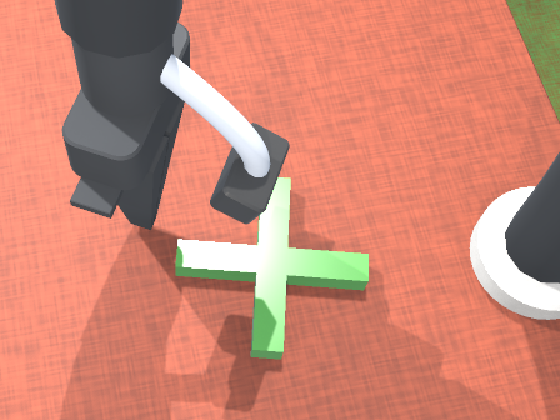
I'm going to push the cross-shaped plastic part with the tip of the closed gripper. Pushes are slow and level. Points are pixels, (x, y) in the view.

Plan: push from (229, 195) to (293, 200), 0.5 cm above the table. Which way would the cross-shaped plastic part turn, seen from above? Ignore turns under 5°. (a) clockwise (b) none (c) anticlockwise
a
